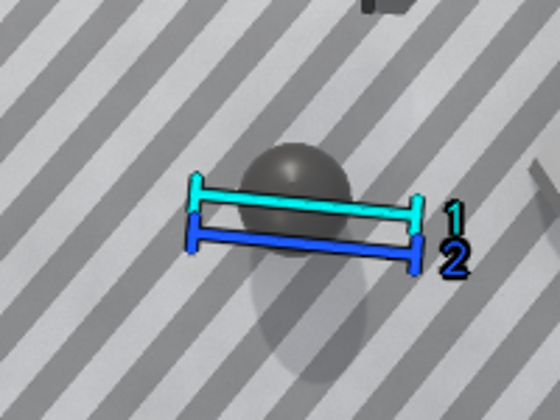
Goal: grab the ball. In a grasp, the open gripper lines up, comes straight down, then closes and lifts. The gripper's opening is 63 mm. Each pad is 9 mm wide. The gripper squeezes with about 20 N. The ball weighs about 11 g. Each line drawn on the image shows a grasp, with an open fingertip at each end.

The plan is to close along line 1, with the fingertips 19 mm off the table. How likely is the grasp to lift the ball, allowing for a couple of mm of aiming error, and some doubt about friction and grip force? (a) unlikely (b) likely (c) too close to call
b
